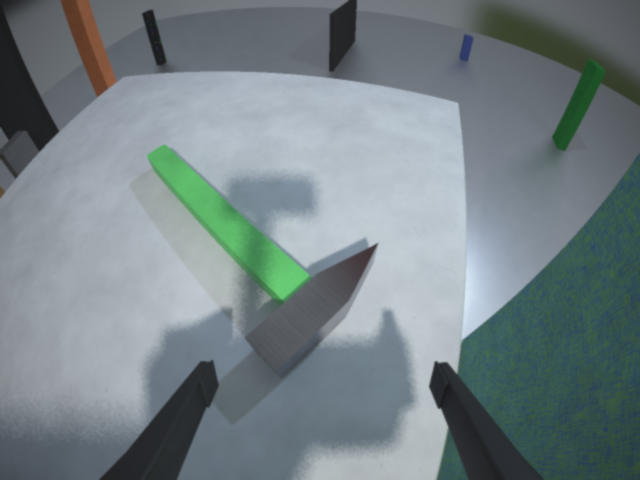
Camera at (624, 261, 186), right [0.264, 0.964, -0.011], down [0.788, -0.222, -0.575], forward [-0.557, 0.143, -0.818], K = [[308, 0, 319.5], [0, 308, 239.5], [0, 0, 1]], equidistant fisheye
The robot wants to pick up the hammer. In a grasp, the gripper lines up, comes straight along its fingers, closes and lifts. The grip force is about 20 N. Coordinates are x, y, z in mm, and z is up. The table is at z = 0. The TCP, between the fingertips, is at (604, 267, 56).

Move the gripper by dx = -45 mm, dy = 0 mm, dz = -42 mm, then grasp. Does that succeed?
Yes

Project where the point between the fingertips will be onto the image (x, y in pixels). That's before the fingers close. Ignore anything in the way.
(303, 317)

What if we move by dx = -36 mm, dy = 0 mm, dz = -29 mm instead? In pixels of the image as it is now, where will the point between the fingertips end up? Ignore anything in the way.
(306, 324)

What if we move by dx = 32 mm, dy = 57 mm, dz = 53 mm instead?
(547, 378)

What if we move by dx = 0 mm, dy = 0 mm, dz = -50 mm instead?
(324, 393)
